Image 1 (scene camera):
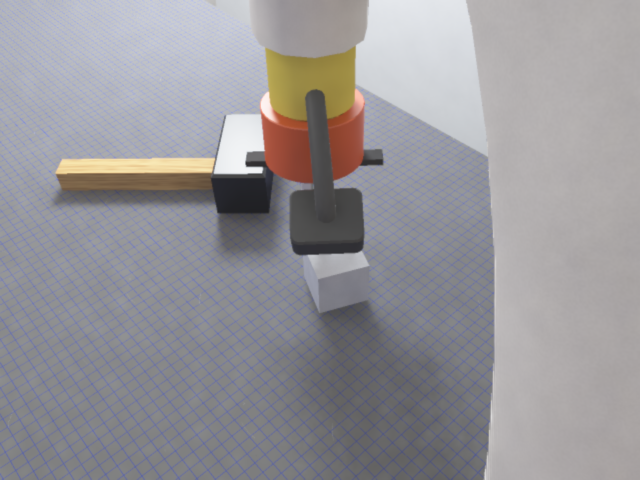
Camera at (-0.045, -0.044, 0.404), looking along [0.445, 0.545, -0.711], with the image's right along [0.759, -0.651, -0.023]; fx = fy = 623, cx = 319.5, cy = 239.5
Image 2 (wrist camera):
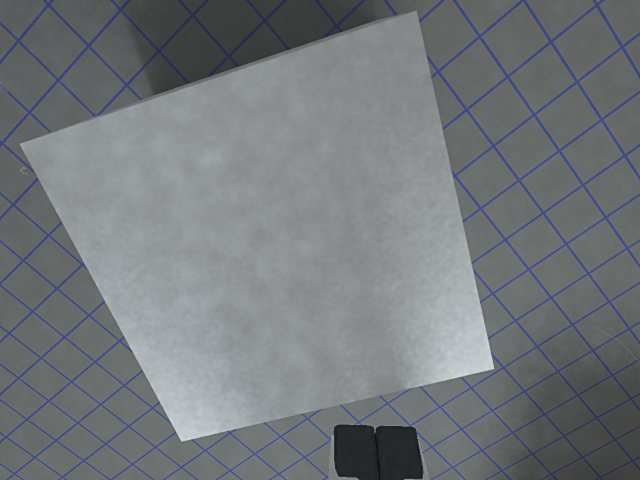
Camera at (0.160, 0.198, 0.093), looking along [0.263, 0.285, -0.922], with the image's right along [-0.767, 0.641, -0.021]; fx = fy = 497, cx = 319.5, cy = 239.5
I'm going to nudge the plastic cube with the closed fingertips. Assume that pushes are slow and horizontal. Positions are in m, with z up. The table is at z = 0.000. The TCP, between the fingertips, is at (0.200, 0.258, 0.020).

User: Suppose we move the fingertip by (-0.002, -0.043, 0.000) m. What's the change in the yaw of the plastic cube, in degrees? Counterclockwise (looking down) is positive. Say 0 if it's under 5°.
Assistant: -28
